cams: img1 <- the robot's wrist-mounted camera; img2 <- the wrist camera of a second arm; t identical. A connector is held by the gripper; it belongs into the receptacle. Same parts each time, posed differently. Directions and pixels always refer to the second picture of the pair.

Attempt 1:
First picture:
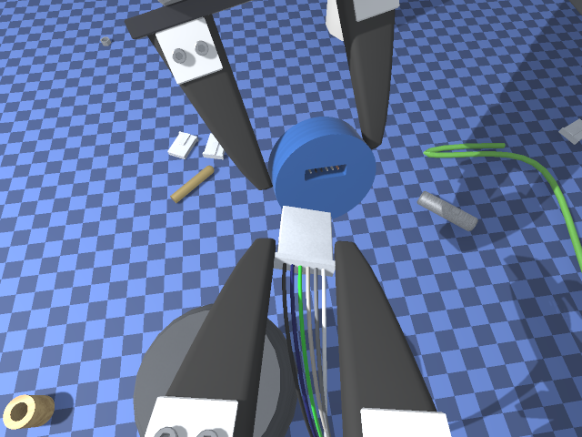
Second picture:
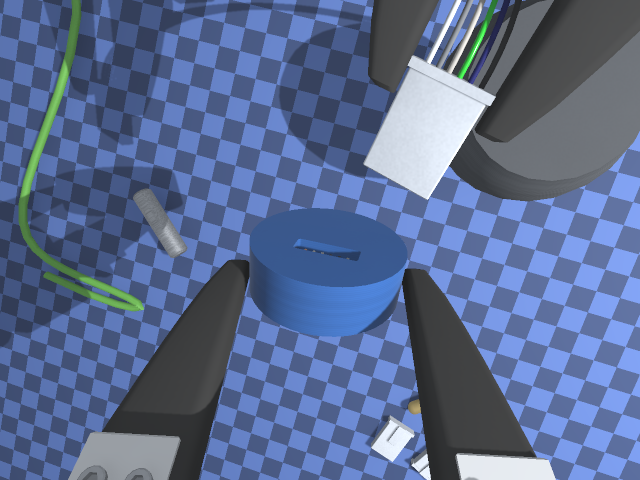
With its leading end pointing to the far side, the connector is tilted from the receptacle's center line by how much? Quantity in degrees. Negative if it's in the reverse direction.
3
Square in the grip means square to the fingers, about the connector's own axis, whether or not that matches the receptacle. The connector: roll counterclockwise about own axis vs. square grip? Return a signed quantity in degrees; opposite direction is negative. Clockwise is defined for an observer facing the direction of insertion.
-9
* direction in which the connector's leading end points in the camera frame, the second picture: [-0.37, 0.77, 0.52]

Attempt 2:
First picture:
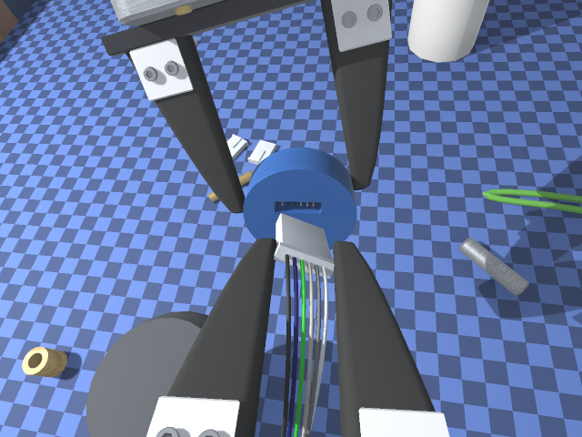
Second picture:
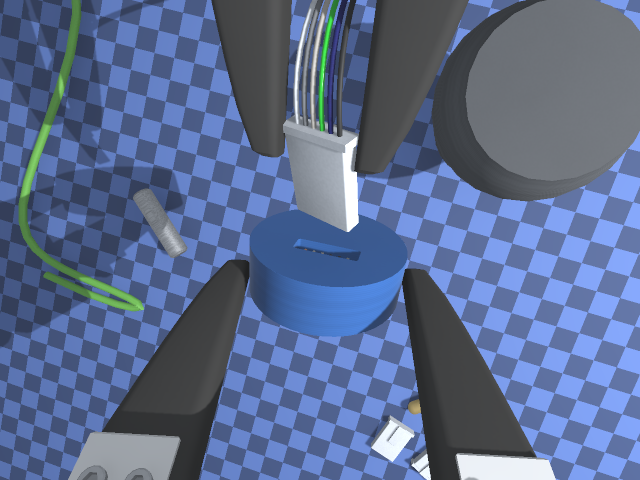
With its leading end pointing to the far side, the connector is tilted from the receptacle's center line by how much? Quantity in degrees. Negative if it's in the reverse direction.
15
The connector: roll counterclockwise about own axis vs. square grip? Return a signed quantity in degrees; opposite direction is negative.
-22
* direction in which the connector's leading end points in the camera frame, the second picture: [0.09, 0.72, 0.68]

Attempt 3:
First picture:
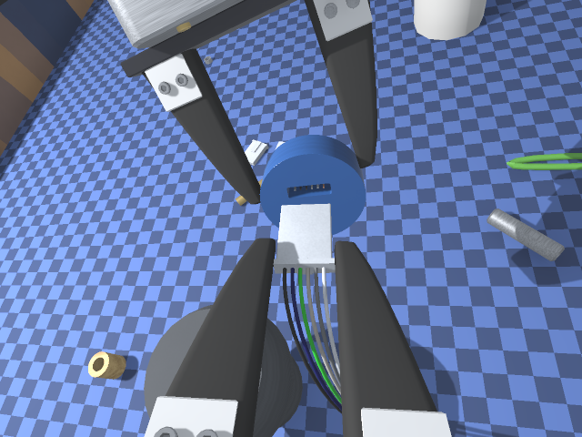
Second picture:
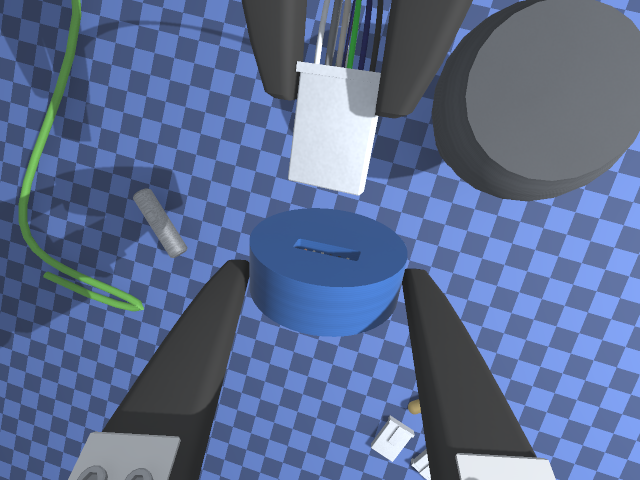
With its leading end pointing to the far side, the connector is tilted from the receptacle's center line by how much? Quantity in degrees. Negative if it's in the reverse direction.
-8
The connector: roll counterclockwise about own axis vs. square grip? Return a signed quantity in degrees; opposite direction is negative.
6
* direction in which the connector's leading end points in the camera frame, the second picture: [-0.15, 0.92, 0.36]
